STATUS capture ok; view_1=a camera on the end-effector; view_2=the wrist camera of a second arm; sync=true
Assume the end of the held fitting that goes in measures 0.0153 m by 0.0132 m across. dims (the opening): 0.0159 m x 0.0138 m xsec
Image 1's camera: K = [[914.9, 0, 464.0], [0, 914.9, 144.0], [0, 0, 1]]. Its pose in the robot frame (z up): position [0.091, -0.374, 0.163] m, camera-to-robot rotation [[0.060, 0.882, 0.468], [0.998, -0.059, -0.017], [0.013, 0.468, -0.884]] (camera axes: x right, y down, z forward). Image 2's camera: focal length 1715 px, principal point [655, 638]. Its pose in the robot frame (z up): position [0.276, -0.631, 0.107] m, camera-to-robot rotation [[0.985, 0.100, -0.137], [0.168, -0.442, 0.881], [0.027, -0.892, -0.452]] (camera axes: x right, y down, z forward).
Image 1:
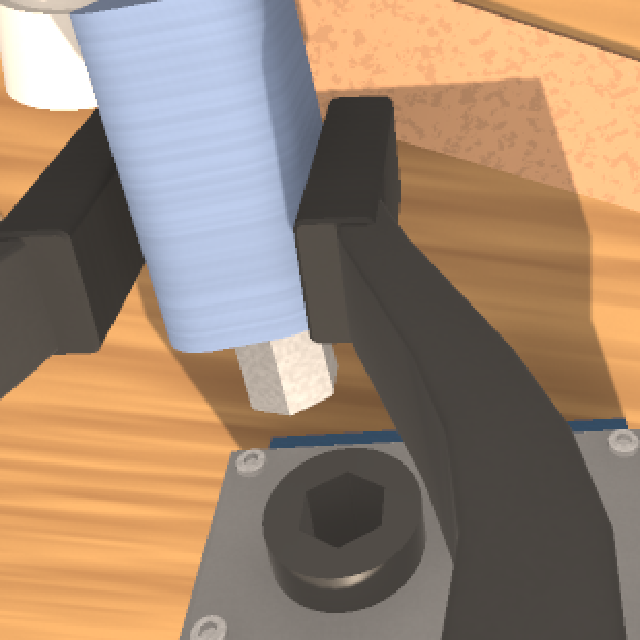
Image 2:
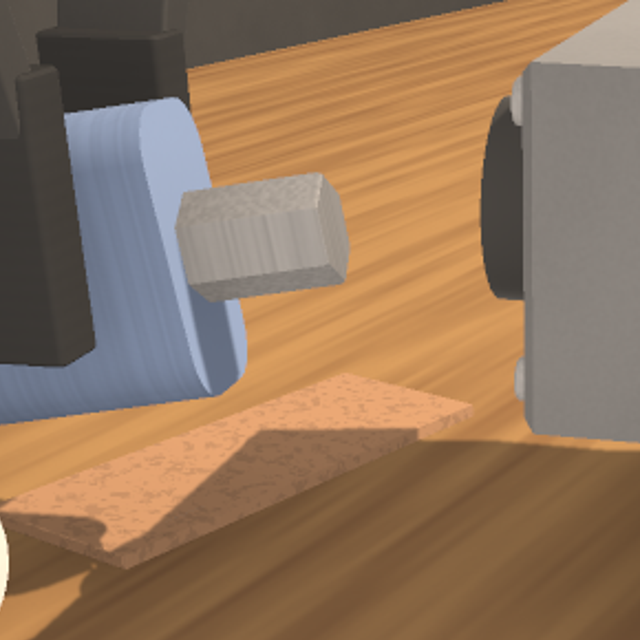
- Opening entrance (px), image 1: [342, 508]
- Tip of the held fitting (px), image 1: [296, 389]
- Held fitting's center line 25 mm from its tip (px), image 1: [259, 251]
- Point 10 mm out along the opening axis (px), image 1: [335, 466]
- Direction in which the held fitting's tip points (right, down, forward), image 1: [0.17, 0.94, 0.30]
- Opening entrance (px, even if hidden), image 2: [505, 198]
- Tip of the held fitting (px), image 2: [334, 228]
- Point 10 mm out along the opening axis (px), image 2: [434, 194]
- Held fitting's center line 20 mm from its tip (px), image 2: [194, 248]
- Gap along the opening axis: 22.9 mm
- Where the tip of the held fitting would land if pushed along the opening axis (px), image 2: [496, 239]
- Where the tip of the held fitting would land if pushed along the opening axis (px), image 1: [315, 489]

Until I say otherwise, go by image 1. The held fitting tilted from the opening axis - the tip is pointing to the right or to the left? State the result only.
Right

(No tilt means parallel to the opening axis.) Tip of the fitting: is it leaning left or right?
Right.

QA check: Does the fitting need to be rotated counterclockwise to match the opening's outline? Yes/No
No

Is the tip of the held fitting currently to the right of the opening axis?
No

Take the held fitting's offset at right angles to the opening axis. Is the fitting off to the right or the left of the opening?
It's off to the left.

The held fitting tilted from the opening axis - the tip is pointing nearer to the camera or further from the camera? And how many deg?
12 deg nearer

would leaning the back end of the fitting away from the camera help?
no

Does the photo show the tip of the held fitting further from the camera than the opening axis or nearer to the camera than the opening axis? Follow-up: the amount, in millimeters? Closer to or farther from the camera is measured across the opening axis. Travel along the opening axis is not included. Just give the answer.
5.6 mm further

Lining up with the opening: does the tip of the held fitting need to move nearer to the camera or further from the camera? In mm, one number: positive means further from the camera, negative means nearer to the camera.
-5.6

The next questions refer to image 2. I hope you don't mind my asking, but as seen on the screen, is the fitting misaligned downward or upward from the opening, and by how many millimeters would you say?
Downward, 5.5 mm

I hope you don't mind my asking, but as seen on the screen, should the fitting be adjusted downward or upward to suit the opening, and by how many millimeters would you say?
Upward, 5.5 mm
